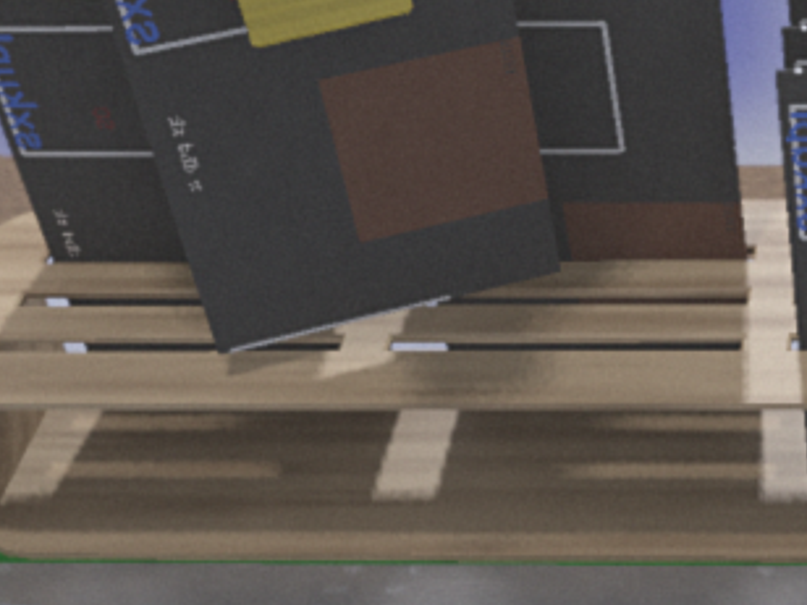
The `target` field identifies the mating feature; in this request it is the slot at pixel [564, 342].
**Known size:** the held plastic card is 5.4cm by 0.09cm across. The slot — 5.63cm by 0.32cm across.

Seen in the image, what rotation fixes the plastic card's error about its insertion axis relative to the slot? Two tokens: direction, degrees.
clockwise 22
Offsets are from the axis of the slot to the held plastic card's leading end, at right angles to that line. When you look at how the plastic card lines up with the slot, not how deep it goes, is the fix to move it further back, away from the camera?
No
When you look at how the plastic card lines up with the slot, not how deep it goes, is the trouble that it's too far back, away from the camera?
Yes
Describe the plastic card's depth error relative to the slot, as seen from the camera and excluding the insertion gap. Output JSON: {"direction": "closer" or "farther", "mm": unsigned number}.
{"direction": "farther", "mm": 10}
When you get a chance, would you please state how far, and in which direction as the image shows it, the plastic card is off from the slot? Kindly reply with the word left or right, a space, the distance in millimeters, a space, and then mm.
left 25 mm
